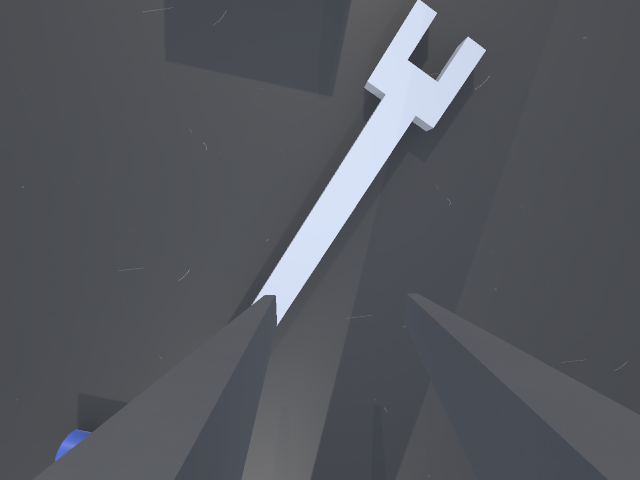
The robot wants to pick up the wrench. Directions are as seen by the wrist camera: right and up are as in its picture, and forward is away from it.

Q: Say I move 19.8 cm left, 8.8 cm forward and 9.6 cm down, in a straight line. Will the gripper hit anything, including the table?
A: No.
